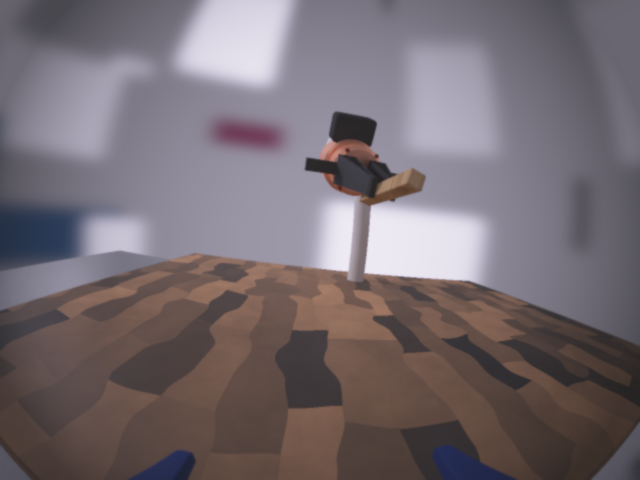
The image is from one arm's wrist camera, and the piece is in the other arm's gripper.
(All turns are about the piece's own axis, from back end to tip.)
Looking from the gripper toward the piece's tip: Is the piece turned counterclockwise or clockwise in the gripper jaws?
counterclockwise
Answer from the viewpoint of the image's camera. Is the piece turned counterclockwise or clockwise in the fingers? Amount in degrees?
clockwise, 16 degrees
